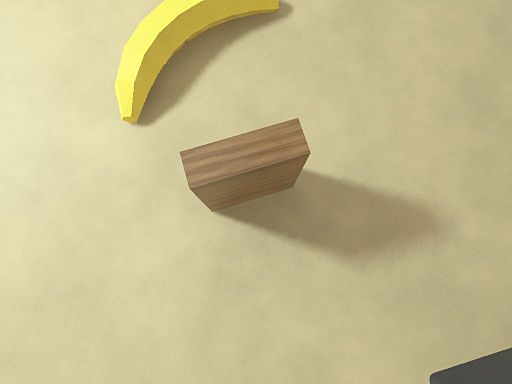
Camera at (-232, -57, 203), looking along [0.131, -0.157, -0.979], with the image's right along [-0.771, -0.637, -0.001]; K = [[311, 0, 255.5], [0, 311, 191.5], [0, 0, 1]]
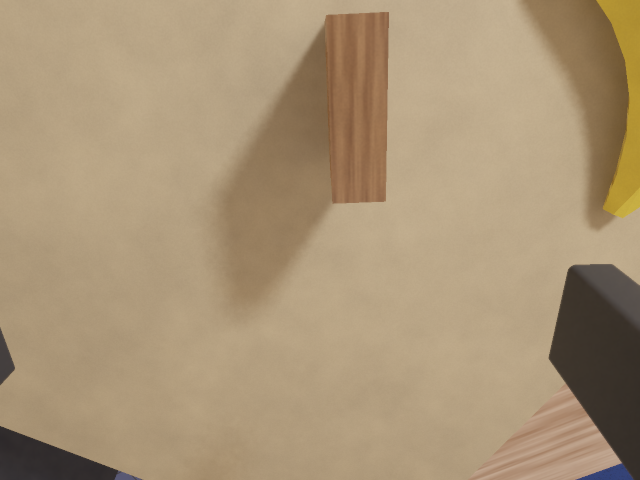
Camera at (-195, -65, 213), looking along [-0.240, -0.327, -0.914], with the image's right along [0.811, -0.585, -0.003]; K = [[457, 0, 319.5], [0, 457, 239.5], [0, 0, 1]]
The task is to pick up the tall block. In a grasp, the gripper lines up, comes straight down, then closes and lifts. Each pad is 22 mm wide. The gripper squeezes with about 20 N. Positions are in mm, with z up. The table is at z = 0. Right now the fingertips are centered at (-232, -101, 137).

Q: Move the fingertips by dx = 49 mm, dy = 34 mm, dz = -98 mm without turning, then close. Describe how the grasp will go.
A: It's held firmly, and lifts cleanly.

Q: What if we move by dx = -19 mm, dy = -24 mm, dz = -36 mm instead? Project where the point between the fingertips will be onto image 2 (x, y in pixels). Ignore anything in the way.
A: (286, 338)
